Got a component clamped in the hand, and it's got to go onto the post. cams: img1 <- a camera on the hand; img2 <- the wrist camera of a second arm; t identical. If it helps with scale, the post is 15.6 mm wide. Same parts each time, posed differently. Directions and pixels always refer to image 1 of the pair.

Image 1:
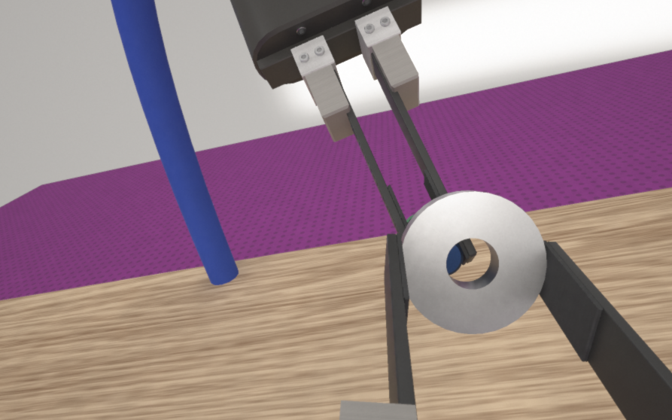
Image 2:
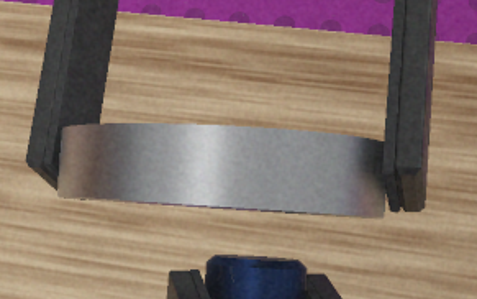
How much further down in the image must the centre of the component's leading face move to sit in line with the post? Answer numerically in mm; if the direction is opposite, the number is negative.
1.5
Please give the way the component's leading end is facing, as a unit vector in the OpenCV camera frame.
[0.07, -0.08, 0.99]
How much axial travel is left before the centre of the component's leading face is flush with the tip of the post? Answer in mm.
7.6 mm

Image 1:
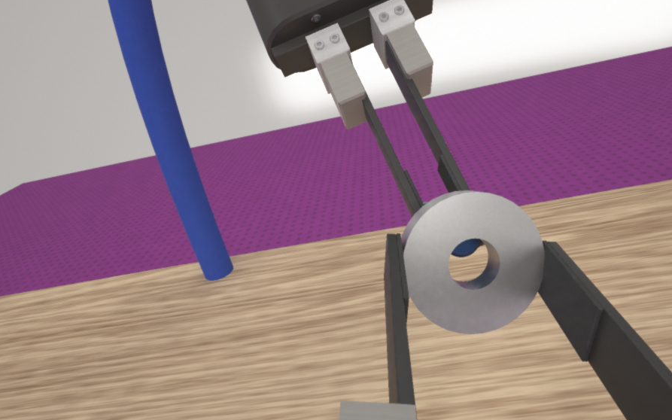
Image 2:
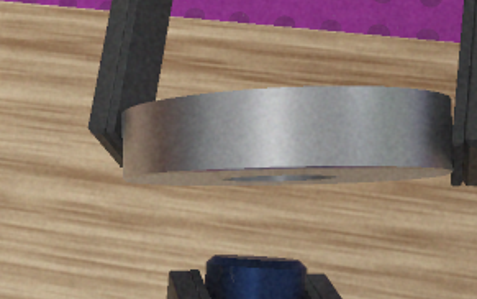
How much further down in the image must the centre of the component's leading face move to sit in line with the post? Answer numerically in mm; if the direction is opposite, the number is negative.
-5.0
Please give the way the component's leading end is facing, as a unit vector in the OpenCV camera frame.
[-0.05, -0.09, 0.99]
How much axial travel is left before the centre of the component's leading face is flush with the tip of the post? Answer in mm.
13.0 mm
